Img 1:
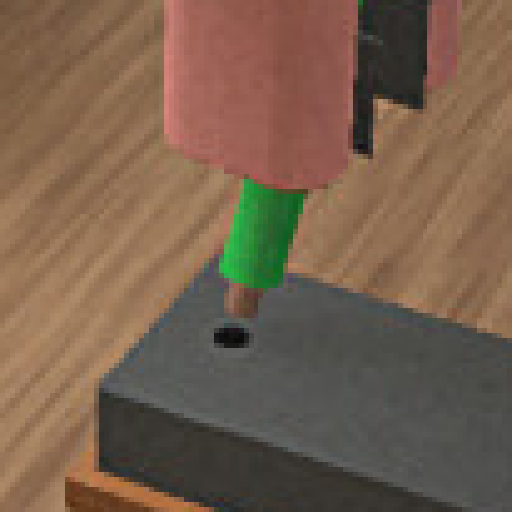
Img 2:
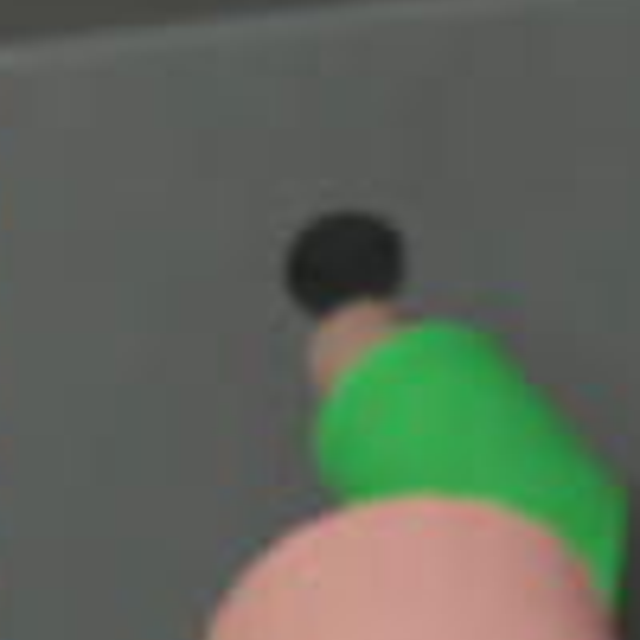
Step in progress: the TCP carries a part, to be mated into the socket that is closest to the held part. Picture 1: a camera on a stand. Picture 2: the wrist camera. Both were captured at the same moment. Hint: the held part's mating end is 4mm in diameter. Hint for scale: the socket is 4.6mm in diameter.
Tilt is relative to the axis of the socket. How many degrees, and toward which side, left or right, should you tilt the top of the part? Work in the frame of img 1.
13.1 degrees, left
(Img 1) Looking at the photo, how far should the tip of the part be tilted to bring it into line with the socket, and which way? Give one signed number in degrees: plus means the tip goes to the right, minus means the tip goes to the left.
13.1°
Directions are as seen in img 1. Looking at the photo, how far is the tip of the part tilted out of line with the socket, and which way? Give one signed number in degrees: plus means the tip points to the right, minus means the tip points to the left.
-13.1°
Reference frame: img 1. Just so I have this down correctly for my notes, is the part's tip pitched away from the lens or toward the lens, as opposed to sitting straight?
Toward
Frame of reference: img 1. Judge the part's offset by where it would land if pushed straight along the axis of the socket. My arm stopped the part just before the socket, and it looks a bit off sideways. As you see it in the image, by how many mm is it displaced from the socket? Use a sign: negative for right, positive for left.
-1 mm
